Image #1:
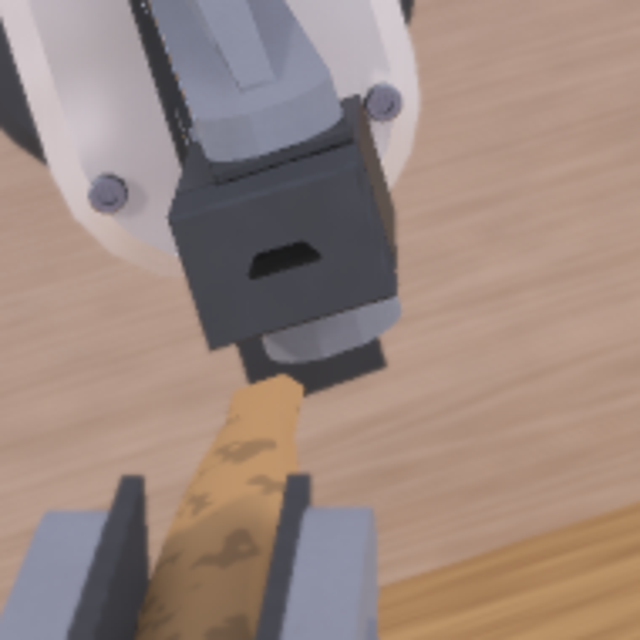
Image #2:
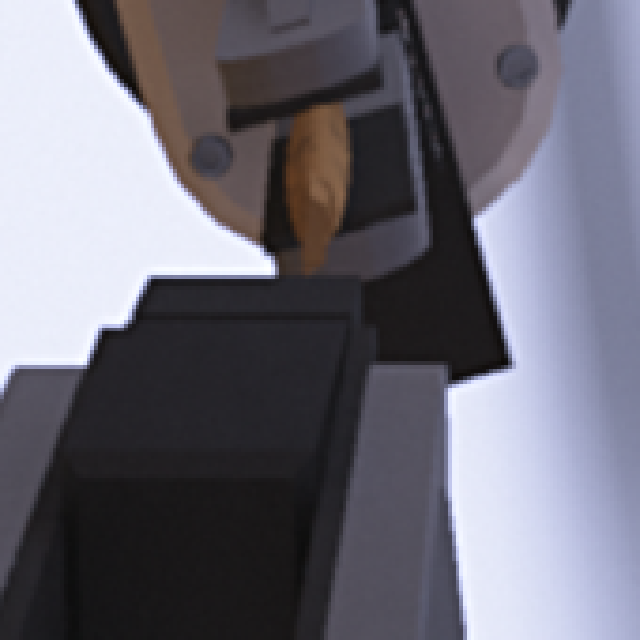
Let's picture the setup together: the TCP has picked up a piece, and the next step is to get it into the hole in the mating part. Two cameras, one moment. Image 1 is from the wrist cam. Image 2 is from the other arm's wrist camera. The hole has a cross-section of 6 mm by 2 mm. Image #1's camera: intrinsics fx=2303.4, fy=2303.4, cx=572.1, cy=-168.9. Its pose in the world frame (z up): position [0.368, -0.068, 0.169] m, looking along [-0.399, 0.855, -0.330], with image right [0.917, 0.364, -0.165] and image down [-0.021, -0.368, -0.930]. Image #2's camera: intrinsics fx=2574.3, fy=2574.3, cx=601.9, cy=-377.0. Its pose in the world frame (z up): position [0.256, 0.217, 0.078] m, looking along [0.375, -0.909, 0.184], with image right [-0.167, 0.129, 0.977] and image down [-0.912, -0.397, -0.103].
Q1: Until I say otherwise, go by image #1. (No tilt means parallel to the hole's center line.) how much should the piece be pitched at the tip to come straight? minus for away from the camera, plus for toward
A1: -8°
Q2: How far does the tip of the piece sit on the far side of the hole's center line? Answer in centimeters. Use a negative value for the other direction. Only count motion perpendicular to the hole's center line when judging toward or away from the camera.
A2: 0.00
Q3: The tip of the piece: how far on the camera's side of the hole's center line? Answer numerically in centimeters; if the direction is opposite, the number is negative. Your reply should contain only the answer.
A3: 0.00
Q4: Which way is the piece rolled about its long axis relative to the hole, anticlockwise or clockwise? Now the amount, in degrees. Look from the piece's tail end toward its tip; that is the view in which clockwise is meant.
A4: anticlockwise, 4°
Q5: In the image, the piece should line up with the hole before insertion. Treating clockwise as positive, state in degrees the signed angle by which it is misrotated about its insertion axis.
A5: -4°
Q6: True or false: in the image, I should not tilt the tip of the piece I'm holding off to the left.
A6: False
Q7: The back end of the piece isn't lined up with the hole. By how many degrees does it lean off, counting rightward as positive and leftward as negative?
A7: -2°
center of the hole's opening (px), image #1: (282, 258)
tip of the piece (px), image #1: (263, 390)
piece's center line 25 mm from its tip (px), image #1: (213, 604)
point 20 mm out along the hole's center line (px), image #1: (269, 346)
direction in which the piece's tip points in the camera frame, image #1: [-0.02, -0.25, 0.97]
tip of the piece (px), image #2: (316, 234)
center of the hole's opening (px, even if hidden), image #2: (257, 410)
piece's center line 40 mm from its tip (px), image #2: (319, 116)
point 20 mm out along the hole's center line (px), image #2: (300, 281)
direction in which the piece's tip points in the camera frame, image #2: [0.10, 0.01, -0.99]
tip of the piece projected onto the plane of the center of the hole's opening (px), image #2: (258, 410)
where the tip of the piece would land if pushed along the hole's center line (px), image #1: (282, 258)
